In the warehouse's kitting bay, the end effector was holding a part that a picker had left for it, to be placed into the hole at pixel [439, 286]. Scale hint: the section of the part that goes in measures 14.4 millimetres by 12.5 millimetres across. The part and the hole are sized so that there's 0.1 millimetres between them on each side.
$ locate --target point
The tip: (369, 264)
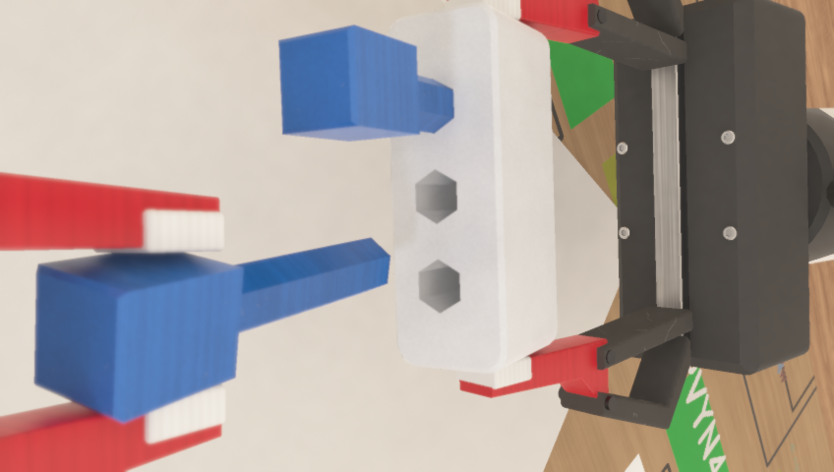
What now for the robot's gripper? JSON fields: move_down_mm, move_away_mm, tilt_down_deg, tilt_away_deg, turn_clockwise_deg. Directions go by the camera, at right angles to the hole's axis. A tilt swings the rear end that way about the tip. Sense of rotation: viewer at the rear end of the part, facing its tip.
{"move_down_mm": 8.9, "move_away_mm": -9.0, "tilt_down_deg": -4, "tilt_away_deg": 3, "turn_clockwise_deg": -11}
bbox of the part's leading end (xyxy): [349, 240, 389, 288]
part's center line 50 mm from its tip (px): (233, 300)
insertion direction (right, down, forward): [0.52, -0.05, 0.85]
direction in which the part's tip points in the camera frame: [0.47, -0.10, 0.88]
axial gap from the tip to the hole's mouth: 17.2 mm
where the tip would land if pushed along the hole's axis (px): (405, 259)
